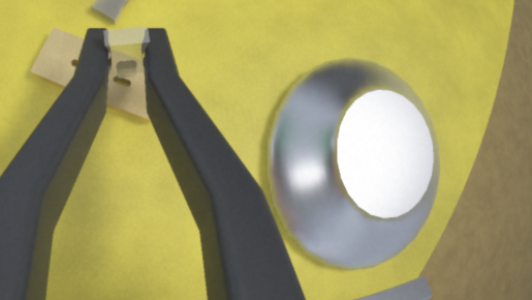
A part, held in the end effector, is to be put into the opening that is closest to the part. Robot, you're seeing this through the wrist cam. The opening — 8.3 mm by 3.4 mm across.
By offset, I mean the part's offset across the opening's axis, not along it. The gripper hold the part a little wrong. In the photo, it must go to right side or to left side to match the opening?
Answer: Left side
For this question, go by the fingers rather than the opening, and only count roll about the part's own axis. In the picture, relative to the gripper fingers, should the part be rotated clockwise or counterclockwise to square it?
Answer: It should be rotated clockwise.
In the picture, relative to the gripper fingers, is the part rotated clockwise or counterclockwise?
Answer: It's rotated counterclockwise.
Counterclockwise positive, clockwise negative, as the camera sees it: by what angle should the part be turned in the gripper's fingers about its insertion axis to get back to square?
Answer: -6°
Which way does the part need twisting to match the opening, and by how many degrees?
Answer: Clockwise, 28°
